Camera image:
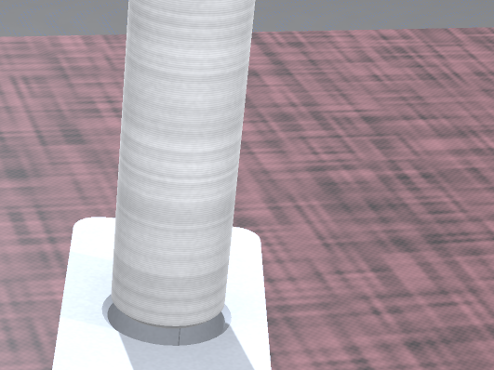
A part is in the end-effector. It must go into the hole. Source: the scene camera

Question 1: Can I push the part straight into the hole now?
Yes. It's lined up and straight, so push it straight in.
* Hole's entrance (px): [166, 312]
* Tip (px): [167, 303]
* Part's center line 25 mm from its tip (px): [178, 172]
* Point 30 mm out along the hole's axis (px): [180, 154]
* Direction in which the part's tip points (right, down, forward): [-0.06, 0.87, 0.49]
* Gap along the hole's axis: 0.16 cm
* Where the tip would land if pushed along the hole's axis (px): [166, 311]
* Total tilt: 0.3 deg
